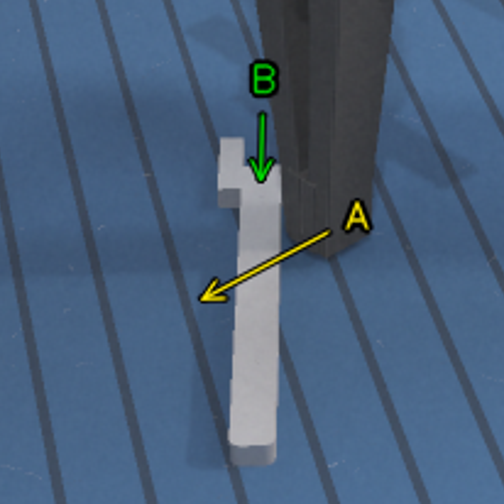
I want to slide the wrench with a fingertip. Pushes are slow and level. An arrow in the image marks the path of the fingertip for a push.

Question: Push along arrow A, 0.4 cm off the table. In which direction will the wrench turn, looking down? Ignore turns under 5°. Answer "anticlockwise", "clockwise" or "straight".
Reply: anticlockwise
